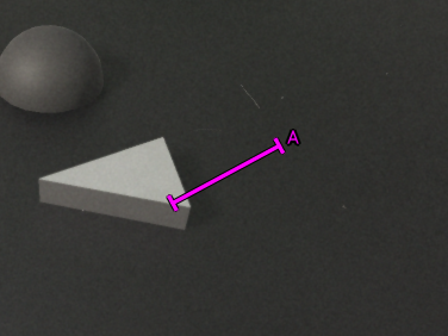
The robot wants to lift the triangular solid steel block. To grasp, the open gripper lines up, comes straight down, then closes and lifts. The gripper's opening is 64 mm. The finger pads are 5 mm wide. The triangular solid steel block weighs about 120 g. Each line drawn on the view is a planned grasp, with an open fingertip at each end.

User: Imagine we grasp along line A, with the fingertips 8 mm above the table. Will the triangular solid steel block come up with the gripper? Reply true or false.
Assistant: false
